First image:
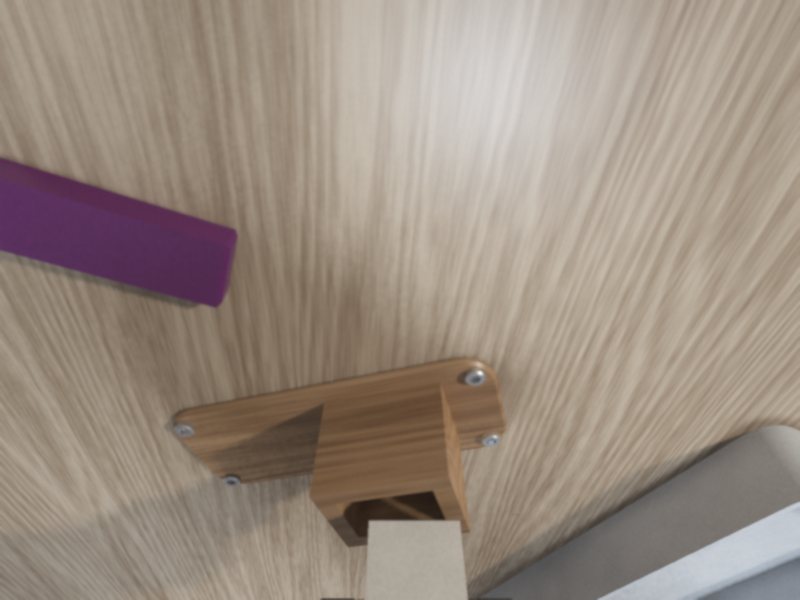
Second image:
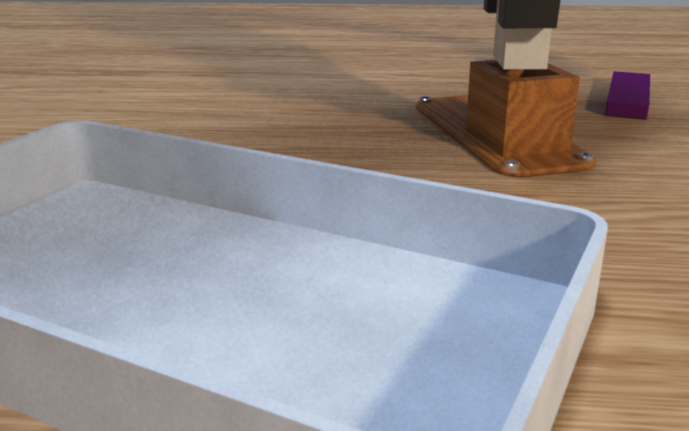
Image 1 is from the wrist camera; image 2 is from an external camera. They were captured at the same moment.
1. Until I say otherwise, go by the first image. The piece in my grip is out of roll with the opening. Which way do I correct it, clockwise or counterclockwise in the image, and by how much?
Counterclockwise, by 15°.
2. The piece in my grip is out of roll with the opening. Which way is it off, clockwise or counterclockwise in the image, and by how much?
Clockwise, by 15°.
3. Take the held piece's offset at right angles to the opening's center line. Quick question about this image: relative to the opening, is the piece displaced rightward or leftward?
It's displaced rightward.
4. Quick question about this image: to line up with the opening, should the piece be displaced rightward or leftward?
It should be displaced leftward.
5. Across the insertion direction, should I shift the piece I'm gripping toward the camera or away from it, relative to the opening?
I should shift it toward the camera.
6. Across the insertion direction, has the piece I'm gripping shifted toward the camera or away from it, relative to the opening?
It has shifted away from the camera.
